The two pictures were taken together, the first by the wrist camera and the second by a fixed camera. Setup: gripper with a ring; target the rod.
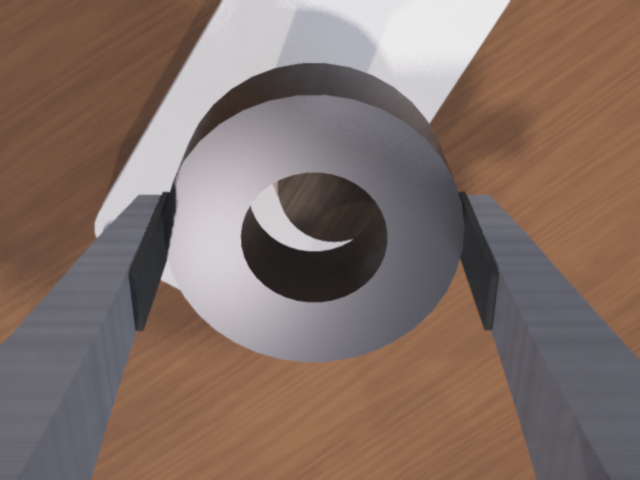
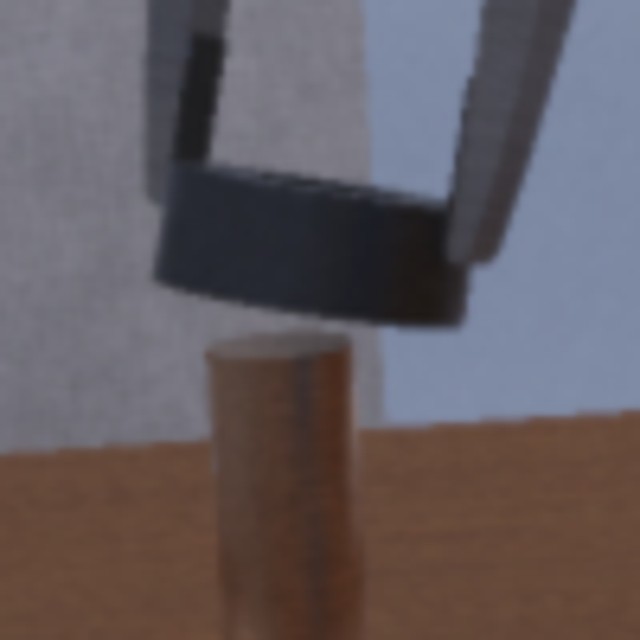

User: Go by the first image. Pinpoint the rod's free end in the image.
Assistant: (337, 184)

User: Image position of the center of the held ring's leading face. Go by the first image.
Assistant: (314, 193)

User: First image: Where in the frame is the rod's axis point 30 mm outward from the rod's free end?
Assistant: (369, 227)

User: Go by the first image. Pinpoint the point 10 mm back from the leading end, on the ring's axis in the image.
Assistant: (314, 217)

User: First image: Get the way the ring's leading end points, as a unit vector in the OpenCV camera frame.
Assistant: [-0.01, -0.46, 0.89]

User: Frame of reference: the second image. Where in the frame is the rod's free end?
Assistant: (280, 344)

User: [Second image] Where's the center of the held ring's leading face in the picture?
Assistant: (307, 303)

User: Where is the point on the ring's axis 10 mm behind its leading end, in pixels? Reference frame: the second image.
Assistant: (317, 239)

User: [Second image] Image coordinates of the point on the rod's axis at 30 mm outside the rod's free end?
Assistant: (269, 152)

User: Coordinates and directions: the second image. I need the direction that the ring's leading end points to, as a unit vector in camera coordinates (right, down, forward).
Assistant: [-0.15, 0.99, -0.06]

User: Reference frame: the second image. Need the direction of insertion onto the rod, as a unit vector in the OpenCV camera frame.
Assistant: [0.05, 1.00, 0.04]

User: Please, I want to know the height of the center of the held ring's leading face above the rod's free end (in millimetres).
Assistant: 6.6

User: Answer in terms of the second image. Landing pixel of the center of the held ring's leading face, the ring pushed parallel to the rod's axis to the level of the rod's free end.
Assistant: (309, 346)

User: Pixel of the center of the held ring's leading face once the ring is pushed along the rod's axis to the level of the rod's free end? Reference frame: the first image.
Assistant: (309, 185)

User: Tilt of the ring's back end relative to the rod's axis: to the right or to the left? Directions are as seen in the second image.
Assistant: Right

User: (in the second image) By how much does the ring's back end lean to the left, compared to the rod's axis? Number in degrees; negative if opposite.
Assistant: -12.3

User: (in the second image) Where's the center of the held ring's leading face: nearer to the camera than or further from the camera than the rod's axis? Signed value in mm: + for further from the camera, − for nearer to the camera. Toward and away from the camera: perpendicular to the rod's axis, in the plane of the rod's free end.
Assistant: -2.9

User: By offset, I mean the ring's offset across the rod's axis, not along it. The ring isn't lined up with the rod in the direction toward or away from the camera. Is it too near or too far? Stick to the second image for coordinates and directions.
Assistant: Too near

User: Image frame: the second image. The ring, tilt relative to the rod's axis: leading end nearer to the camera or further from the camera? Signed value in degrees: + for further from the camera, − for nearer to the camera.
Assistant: -4.9

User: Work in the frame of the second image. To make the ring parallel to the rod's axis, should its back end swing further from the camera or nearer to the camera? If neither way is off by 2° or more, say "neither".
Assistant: Nearer

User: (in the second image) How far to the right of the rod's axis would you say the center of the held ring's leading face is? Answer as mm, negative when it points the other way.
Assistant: +4.6

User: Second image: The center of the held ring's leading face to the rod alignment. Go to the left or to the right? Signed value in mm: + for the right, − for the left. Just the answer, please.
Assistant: -4.6
